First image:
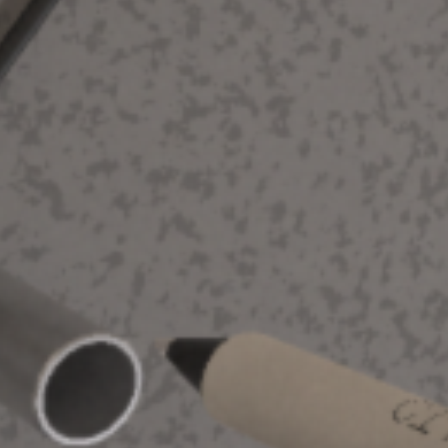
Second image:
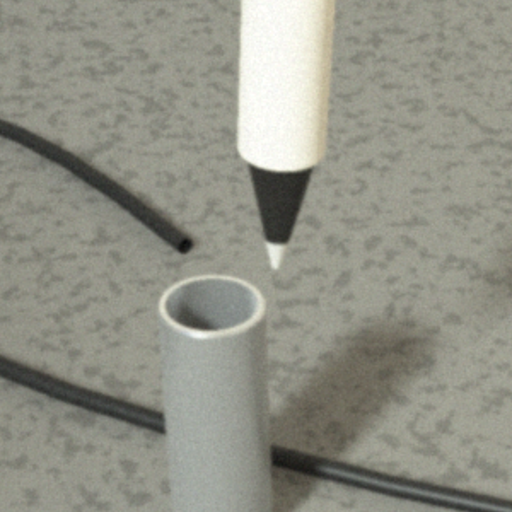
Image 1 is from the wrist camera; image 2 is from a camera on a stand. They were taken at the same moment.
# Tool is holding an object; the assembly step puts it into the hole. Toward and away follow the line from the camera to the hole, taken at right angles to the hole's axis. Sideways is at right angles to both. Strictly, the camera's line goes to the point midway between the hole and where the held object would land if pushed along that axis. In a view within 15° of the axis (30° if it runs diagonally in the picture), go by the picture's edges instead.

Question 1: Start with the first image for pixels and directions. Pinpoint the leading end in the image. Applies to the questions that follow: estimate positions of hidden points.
(157, 341)
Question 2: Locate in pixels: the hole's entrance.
(90, 390)
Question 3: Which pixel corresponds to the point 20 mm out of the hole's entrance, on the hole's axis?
(163, 437)
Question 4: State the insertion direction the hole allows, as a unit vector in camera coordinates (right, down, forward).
[-0.70, -0.19, 0.68]
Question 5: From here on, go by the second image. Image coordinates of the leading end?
(276, 266)
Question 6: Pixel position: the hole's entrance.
(211, 304)
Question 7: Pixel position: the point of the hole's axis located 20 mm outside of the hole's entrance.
(206, 194)
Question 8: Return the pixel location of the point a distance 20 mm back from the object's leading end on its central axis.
(281, 153)
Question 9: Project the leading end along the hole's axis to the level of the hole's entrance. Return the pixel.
(277, 313)
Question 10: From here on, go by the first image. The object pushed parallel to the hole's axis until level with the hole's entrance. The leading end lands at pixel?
(126, 324)
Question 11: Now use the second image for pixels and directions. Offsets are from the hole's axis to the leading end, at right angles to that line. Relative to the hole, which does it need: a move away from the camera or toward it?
away
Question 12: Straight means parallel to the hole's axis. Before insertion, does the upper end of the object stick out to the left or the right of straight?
right
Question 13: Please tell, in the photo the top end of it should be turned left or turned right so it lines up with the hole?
left
